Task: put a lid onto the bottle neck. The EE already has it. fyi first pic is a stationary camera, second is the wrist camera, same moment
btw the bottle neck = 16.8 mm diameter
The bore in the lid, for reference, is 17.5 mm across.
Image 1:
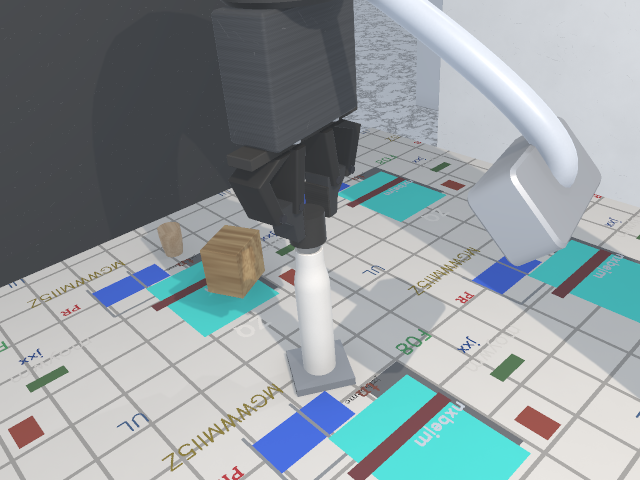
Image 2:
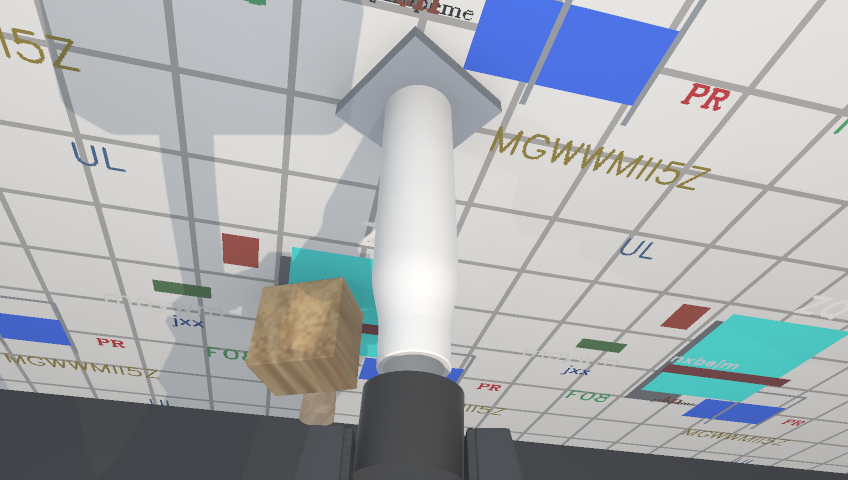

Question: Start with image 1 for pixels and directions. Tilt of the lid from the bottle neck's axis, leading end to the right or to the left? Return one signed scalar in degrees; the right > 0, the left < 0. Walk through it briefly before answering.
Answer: Leading end at (308, 239)
10 mm back along its center line: (306, 224)
If it were straight, that would be at (306, 225)
The difference has a component of 0.0 px to the left
At about 1.75 px/mm, that's 0.0 / 1.75 = 0.0 mm
Its rear end leans asin(0.0 / 10) = 0° that way
Final answer: 0
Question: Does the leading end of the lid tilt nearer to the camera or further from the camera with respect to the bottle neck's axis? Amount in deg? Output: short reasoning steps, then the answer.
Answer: If it were straight, the lid would be seen about 58° from end-on
It's seen about 62° from end-on
Its rear end leans 62 - 58 = 4° further from the camera, so its leading end points nearer to the camera
Final answer: nearer, 4°
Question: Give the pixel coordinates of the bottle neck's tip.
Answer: (308, 247)
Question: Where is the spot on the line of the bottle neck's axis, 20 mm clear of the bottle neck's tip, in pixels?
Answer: (306, 218)
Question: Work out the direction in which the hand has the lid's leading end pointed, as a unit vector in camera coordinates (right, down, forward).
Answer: [0.07, 0.88, 0.47]
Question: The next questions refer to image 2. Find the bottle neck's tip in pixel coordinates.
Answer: (413, 369)
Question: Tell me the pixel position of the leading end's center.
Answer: (413, 392)
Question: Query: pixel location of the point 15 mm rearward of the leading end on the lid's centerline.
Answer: (408, 464)
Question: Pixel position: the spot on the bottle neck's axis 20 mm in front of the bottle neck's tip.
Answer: (412, 461)
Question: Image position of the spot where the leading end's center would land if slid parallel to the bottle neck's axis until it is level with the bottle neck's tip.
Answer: (413, 369)
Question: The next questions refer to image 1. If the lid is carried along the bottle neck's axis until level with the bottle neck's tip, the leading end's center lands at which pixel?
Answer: (308, 247)
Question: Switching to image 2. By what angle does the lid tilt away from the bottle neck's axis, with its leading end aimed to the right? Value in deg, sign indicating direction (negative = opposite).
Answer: 3
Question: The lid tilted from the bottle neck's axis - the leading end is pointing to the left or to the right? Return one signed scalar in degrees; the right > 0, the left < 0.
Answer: 3
